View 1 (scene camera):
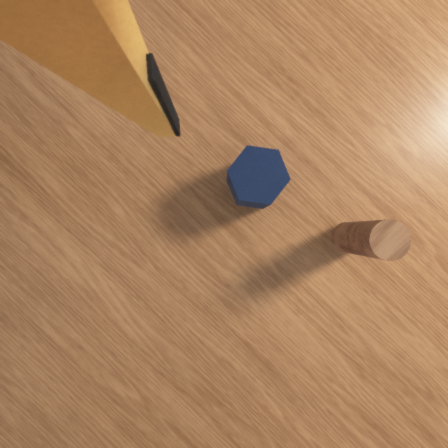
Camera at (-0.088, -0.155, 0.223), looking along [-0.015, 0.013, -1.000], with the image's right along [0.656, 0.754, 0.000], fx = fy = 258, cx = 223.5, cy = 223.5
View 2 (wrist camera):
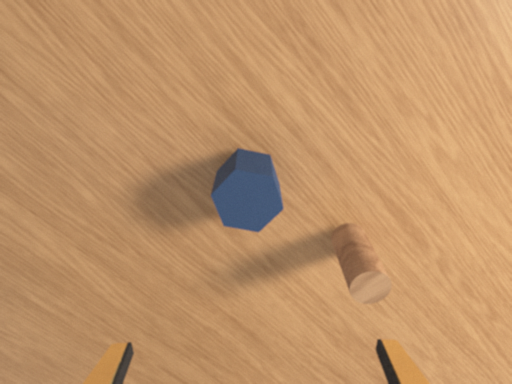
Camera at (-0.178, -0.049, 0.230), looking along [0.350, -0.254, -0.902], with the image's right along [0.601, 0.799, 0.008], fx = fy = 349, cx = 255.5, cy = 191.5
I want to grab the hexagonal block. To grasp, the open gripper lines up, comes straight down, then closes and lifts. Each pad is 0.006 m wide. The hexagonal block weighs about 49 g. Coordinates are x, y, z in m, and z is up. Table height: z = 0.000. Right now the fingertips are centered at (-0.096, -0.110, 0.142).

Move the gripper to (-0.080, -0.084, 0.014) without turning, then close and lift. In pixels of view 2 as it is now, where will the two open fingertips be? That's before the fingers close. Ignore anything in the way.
(235, 187) and (361, 185)

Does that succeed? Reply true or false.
false

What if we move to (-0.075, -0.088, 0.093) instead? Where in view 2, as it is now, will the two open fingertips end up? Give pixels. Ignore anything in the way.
(226, 266) and (403, 264)

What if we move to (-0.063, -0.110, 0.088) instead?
(210, 296) and (373, 294)

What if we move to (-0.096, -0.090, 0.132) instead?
(180, 300) and (415, 297)

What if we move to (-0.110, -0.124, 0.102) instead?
(116, 268) and (306, 266)
